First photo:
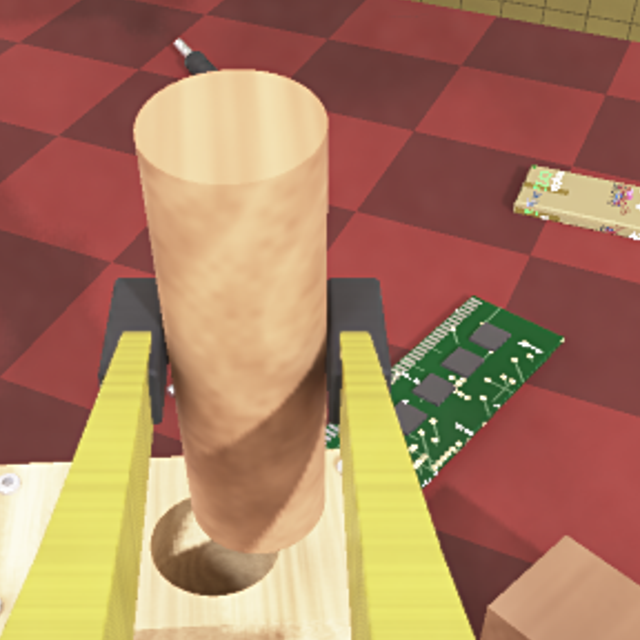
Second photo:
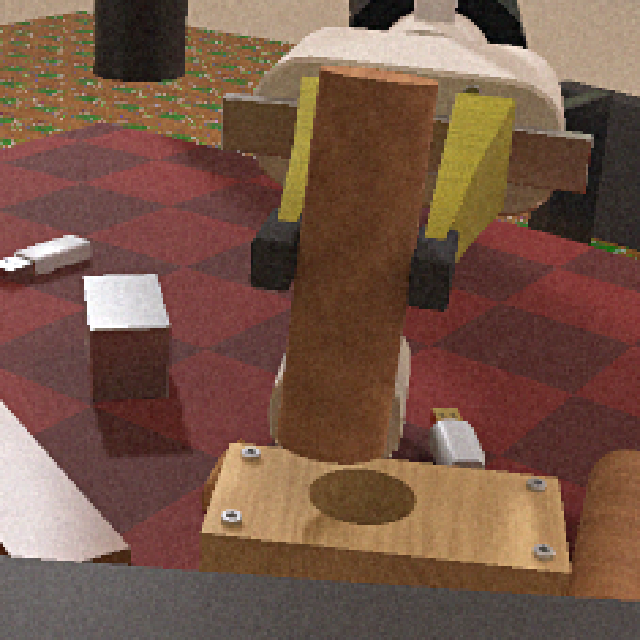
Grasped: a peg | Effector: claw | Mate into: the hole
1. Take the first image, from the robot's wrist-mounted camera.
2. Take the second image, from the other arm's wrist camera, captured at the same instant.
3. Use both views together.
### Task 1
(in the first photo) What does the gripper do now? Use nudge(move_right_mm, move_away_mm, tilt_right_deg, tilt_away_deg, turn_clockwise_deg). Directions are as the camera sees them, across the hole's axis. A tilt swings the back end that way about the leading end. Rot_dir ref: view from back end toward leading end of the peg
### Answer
nudge(-7.7, 0.1, 2, 6, 0)
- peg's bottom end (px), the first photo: x=258, y=495
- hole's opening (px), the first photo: x=215, y=541
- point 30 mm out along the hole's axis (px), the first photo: x=209, y=422
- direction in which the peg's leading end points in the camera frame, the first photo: [0.04, 0.68, 0.73]
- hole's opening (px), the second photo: x=362, y=496
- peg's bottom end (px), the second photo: x=330, y=441
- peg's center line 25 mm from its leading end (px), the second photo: x=346, y=327
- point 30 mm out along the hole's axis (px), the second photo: x=374, y=368
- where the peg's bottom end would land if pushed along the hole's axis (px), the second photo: x=326, y=491
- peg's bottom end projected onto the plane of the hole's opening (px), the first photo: x=258, y=540

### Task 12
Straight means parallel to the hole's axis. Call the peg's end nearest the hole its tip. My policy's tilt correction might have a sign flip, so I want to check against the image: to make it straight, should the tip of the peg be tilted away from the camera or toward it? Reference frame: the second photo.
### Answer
The tip should be tilted away from the camera.
